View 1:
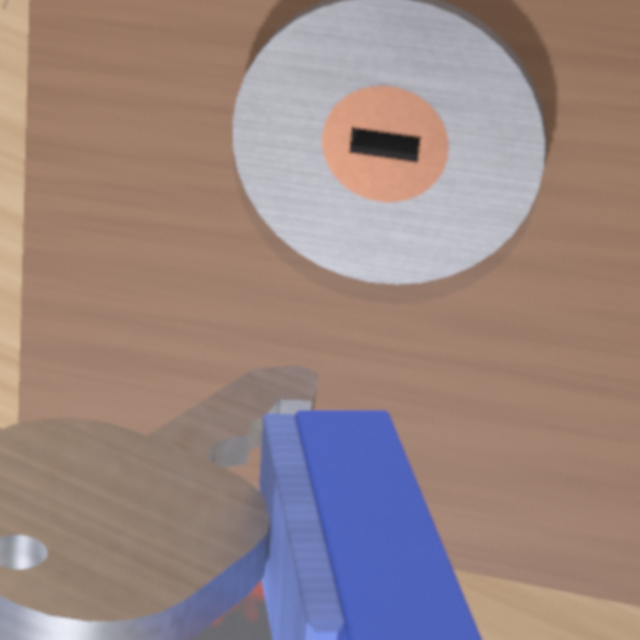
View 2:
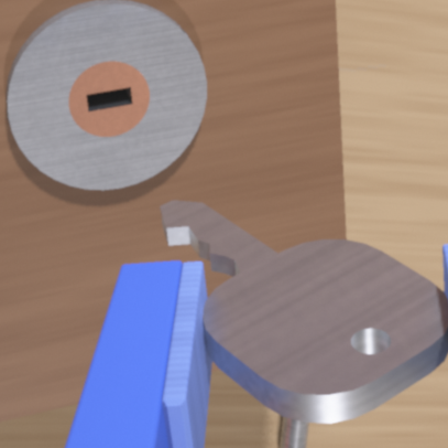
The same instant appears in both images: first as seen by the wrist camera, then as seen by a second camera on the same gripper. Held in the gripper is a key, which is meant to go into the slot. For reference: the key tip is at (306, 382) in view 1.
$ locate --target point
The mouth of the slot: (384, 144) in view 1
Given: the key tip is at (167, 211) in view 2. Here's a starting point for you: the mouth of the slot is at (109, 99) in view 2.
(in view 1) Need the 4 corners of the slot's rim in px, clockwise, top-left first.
(351, 126), (421, 136), (418, 162), (348, 152)
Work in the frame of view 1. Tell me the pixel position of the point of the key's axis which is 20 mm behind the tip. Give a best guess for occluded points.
(160, 478)
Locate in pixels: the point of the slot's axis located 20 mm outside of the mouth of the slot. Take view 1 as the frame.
(353, 229)
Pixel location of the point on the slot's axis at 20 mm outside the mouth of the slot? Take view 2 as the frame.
(134, 154)
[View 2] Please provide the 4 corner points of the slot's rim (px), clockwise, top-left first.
(86, 94), (130, 86), (132, 104), (88, 111)
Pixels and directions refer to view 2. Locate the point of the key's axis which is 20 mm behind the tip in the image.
(270, 283)
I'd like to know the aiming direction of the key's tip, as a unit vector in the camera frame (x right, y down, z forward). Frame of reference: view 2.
[-0.63, -0.31, 0.71]
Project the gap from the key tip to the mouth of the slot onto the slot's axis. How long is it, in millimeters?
42.7 mm
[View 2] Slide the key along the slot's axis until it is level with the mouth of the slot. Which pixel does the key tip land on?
(107, 81)
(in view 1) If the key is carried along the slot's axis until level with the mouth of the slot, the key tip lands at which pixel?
(381, 171)
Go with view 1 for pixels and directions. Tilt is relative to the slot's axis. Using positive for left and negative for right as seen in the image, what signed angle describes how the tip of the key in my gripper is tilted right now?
-22°
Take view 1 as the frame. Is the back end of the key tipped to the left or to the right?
left
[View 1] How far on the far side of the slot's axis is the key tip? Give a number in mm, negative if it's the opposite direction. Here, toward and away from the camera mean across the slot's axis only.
2.8
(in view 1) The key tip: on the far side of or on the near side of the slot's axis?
far side
